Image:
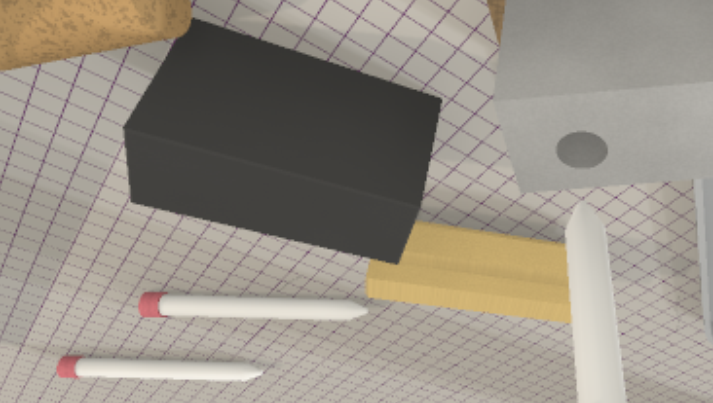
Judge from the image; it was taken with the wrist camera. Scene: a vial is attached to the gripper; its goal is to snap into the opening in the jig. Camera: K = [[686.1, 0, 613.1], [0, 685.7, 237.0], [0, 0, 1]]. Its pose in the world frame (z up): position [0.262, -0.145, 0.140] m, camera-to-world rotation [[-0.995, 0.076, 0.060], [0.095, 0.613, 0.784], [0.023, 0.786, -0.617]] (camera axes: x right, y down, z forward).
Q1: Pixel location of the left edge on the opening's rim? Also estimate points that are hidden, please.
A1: (555, 150)
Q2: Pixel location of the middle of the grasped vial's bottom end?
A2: (582, 203)
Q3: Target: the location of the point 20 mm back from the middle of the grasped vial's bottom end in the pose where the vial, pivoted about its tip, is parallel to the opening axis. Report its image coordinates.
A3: (581, 281)
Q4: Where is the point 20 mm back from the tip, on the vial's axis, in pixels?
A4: (590, 280)
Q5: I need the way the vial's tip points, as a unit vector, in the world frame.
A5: [0.08, -0.01, -1.00]
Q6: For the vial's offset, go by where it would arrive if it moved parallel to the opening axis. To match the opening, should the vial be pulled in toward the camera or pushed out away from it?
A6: Pulled in
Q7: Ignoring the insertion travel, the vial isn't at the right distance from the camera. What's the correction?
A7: Bring it closer to the camera.
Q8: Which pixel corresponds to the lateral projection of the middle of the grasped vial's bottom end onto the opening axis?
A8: (581, 197)
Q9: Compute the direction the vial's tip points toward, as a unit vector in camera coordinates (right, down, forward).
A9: [-0.10, -0.79, 0.61]
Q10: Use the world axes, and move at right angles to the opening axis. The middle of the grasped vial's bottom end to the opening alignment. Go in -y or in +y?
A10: -y
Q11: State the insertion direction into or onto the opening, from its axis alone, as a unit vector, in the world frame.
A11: [0.00, 0.00, -1.00]
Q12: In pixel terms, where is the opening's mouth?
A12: (581, 150)
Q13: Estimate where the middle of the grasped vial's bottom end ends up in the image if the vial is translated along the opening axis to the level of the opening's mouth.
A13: (582, 156)
